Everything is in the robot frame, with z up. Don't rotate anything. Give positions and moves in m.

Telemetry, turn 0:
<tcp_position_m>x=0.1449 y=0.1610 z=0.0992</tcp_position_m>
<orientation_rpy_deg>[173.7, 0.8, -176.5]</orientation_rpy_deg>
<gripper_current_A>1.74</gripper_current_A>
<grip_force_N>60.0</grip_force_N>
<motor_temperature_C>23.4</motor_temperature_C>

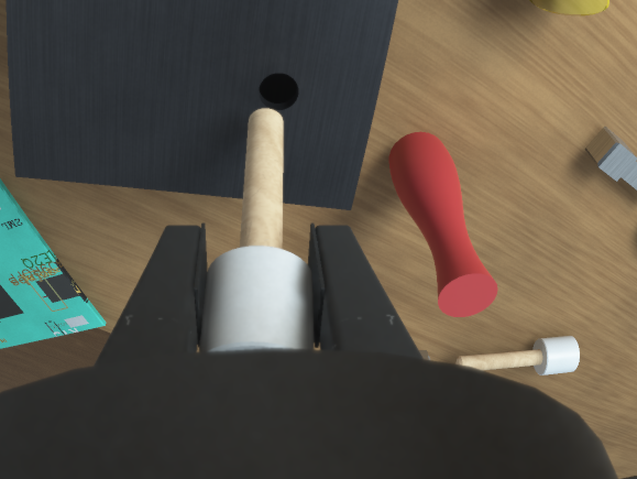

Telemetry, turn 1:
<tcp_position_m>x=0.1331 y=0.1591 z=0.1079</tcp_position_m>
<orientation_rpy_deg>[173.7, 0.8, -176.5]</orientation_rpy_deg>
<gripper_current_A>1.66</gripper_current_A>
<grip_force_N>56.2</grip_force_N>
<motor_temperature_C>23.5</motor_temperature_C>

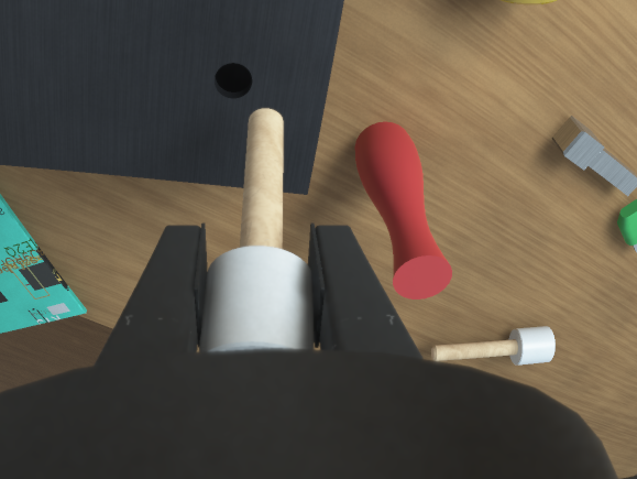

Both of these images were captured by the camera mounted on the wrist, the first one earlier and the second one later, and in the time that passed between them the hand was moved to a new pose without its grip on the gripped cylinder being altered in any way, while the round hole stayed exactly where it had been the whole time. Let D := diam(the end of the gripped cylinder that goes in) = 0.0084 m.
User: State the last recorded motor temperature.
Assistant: 23.5 C
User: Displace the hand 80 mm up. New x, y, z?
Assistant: x=0.1331 y=0.1591 z=0.1879
